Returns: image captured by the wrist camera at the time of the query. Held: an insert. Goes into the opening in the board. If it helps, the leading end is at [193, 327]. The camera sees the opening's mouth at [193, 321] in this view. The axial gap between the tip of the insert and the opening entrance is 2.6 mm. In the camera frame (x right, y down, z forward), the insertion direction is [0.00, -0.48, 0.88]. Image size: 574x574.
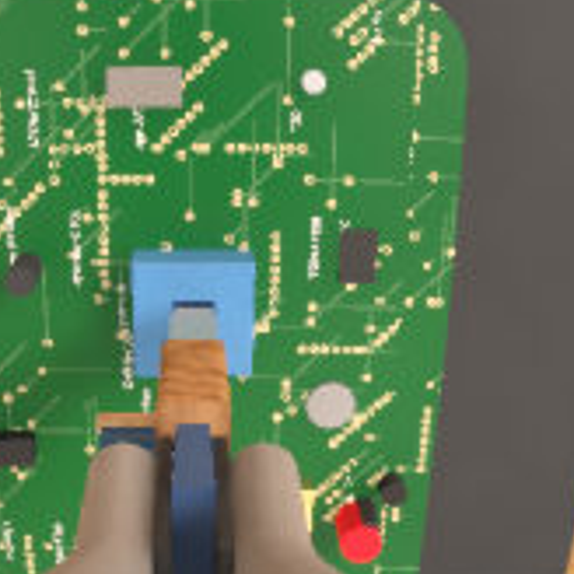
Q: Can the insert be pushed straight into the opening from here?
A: Yes. It's lined up and straight, so guide it straight in.

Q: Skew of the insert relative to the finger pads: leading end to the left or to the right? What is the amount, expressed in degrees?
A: 0°

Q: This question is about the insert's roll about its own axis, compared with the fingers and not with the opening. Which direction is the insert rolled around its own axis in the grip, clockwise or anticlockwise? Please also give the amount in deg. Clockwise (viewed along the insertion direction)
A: 0°
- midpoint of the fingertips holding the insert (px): [193, 485]
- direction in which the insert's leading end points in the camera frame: [0.00, -0.48, 0.88]
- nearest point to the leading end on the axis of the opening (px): [193, 327]
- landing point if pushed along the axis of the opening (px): [193, 321]
